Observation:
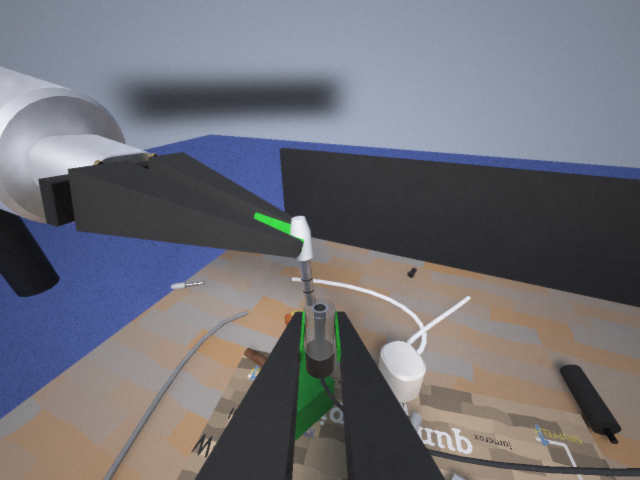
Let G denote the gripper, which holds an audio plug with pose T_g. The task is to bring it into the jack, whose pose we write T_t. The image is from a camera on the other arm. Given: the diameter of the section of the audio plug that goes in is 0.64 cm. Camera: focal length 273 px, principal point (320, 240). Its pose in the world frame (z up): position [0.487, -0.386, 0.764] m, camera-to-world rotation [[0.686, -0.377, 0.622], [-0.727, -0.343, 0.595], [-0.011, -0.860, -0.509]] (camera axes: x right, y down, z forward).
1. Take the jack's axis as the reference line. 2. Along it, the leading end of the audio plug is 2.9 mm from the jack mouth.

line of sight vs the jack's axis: 53 degrees
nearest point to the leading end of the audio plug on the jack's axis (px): (319, 303)
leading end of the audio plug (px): (310, 303)
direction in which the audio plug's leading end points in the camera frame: [0.11, 0.92, 0.38]
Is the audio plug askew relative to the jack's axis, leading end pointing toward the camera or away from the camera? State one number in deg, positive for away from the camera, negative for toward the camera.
-1
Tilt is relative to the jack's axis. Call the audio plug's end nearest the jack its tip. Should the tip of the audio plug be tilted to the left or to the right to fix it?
The tip should be tilted to the left.
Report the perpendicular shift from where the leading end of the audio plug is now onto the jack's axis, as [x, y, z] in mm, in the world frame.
[3.9, -3.7, -0.1]
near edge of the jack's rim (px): (320, 311)
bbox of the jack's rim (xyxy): [314, 304, 325, 311]
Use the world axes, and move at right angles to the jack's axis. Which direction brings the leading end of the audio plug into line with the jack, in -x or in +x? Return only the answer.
+x
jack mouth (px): (319, 307)
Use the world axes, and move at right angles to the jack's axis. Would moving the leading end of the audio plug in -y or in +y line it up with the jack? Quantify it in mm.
3.7 mm -y
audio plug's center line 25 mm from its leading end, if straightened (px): (309, 265)
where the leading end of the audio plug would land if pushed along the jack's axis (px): (310, 307)
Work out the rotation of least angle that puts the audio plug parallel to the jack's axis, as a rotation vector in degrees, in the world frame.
[5, 4, -1]
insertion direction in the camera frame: [0.00, 0.92, 0.39]
